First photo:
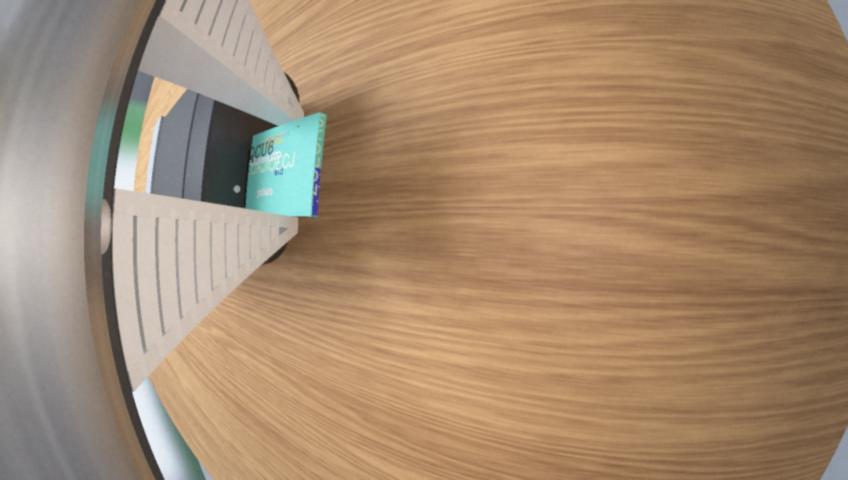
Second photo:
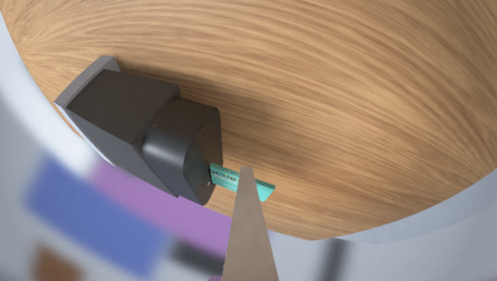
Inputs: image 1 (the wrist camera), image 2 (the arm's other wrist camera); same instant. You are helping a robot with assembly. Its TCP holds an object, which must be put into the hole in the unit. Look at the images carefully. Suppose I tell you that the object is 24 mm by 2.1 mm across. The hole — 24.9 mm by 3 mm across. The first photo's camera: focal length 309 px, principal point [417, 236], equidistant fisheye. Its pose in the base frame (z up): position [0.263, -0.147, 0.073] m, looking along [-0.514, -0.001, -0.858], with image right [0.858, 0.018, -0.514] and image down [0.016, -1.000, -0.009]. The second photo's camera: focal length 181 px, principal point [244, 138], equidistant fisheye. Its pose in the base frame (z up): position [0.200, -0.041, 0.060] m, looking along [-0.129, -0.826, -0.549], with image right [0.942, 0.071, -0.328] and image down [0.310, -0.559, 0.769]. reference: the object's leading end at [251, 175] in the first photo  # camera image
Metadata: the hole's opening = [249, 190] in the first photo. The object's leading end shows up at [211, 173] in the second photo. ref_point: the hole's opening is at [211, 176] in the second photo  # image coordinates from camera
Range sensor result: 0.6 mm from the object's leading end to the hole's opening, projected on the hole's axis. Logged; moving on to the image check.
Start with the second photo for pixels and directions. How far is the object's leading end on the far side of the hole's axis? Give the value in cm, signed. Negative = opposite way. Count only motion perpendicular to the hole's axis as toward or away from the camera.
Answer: -0.44
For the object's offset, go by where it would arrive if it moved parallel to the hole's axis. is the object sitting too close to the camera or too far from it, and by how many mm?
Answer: too close to the camera, 4.4 mm
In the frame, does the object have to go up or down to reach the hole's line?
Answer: It has to go down in the frame.
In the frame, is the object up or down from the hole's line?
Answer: It's up from the line in the frame.
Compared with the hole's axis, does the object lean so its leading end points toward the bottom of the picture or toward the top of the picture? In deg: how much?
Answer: Up, 0.7 degrees
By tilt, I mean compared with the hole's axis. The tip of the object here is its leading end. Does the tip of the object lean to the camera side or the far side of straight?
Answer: It leans to the camera side, by 2.2°.
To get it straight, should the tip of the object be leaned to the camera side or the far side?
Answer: Lean it 2.2° to the far side.
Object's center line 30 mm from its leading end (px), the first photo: [312, 164]
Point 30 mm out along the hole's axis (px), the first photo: [311, 178]
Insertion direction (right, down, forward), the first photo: [-0.86, -0.02, 0.51]
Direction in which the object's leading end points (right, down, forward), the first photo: [-0.86, -0.06, 0.51]
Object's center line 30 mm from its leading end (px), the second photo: [265, 193]
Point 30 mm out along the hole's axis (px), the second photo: [263, 194]
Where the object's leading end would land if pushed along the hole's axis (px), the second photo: [210, 173]
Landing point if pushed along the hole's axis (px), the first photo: [250, 175]
